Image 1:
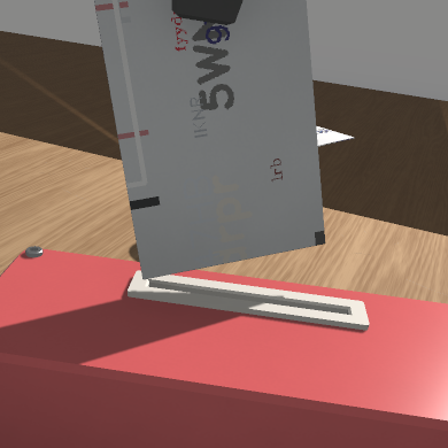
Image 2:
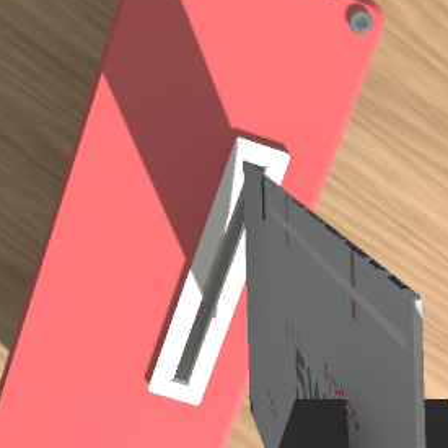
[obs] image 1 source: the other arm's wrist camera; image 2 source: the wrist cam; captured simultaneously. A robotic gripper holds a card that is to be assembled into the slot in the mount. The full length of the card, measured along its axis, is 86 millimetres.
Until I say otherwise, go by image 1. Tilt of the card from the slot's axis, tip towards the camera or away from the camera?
towards
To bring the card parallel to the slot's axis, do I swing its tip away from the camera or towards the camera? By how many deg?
away, 10 degrees
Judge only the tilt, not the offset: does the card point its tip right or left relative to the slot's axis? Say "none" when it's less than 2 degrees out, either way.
right
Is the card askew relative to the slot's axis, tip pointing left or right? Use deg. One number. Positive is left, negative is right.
-14
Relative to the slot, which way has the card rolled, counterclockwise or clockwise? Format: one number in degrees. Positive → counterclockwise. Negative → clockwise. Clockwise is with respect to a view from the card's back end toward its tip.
20
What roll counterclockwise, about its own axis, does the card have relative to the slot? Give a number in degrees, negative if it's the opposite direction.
20
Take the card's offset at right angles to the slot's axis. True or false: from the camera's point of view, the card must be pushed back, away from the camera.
False
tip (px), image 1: [236, 261]
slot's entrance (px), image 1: [247, 296]
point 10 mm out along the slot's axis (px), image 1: [252, 264]
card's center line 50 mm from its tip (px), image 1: [213, 77]
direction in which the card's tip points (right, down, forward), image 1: [0.15, 0.95, 0.28]
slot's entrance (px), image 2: [217, 276]
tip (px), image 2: [248, 284]
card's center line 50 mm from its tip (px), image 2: [313, 398]
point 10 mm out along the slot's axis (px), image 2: [212, 300]
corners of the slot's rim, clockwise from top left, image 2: [250, 163], [263, 167], [185, 383], [173, 379]
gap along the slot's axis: 7 mm
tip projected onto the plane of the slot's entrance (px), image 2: [250, 267]
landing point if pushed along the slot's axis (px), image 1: [233, 283]
